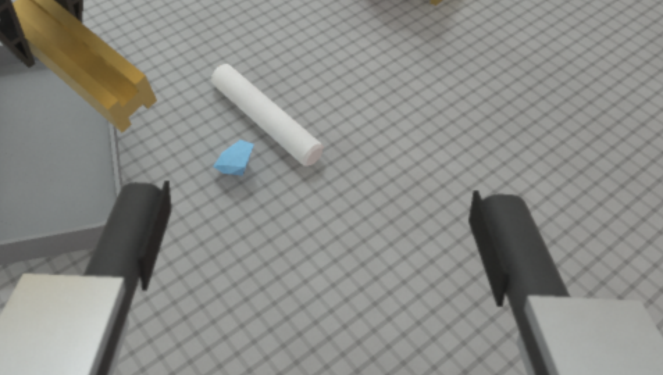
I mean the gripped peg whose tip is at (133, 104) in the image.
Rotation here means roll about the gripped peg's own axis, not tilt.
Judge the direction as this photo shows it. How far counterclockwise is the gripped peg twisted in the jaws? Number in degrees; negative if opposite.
9
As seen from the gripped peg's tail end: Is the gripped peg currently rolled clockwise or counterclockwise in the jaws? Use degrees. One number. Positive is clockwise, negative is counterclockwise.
9
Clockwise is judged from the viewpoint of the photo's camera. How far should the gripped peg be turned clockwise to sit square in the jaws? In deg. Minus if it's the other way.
9
